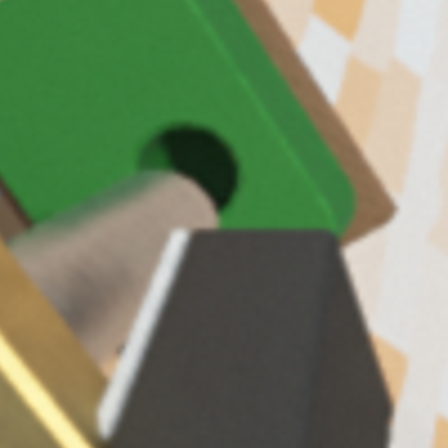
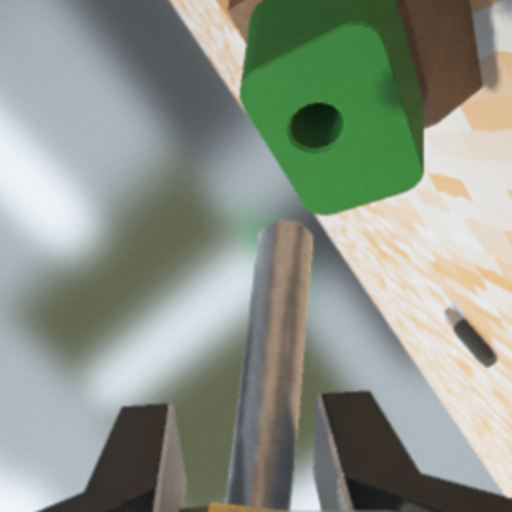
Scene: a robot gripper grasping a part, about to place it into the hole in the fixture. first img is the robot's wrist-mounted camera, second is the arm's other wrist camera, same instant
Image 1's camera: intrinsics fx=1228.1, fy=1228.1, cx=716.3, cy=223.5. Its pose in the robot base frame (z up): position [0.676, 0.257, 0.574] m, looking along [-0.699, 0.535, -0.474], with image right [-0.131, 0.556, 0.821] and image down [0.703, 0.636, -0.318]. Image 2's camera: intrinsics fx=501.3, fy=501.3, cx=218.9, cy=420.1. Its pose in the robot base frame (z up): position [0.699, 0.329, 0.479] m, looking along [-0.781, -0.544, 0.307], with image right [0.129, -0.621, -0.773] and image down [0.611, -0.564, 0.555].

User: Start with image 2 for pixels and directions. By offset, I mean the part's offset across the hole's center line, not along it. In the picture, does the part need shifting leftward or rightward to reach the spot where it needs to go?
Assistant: It needs shifting rightward.
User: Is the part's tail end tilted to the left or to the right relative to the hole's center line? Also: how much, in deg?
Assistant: 0°
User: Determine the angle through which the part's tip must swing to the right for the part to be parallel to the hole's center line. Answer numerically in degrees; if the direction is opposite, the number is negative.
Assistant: 0
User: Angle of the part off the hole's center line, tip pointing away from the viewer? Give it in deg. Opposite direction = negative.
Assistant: 0
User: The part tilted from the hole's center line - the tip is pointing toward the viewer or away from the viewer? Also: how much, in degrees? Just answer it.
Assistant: 0°
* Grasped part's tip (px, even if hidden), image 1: (160, 225)
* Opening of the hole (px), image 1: (185, 175)
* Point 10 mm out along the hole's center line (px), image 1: (160, 191)
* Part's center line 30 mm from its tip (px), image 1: (41, 312)
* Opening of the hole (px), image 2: (316, 129)
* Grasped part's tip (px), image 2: (285, 235)
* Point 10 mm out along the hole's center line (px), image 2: (313, 167)
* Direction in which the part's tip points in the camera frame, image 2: [0.12, -0.95, 0.29]
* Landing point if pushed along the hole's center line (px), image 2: (295, 127)
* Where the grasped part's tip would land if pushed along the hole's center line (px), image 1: (226, 176)
